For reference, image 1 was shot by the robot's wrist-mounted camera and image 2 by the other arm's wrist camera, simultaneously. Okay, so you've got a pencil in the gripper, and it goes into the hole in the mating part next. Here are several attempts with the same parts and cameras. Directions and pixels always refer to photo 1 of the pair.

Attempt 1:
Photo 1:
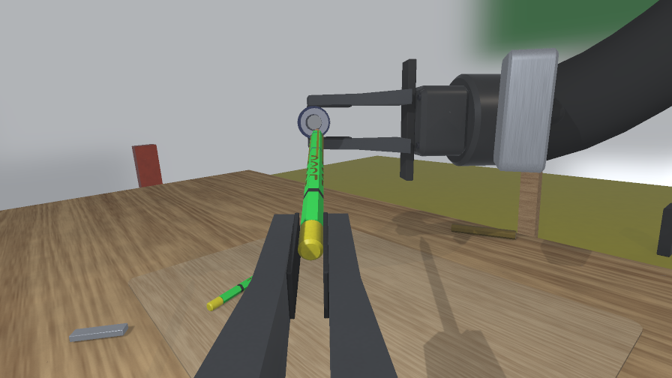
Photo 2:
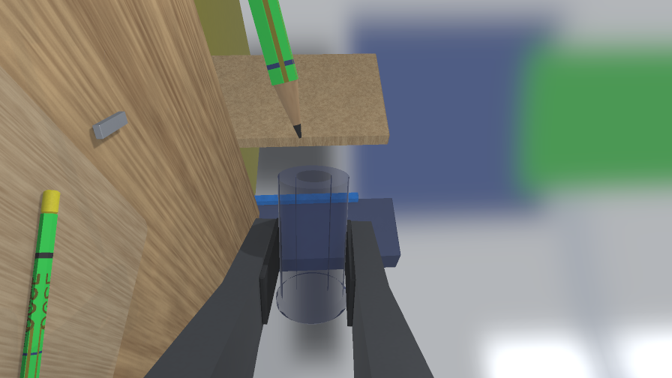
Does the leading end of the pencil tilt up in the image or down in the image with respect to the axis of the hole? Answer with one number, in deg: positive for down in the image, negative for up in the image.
-15
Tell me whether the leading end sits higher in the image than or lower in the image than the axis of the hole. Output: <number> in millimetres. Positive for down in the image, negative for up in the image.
4
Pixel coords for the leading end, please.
(317, 128)

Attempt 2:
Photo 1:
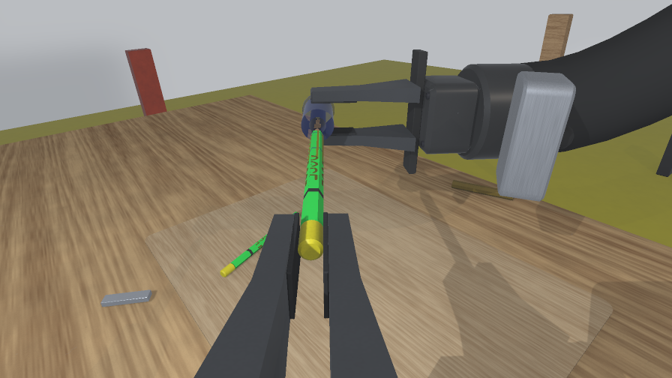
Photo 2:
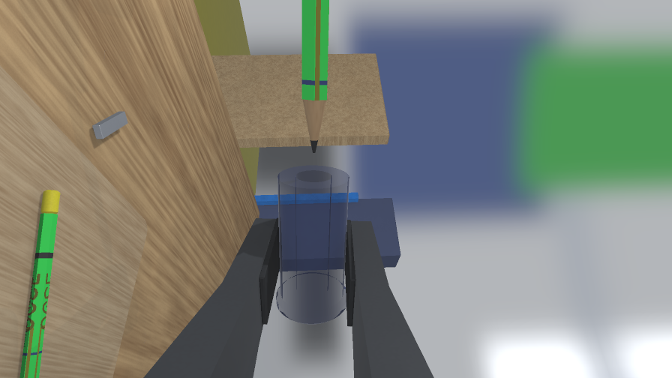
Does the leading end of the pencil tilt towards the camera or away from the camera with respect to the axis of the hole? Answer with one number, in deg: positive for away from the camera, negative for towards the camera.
0
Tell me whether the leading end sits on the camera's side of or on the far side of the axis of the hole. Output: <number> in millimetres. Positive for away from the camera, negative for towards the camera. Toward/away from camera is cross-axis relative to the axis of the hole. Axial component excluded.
0
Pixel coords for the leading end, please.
(317, 128)
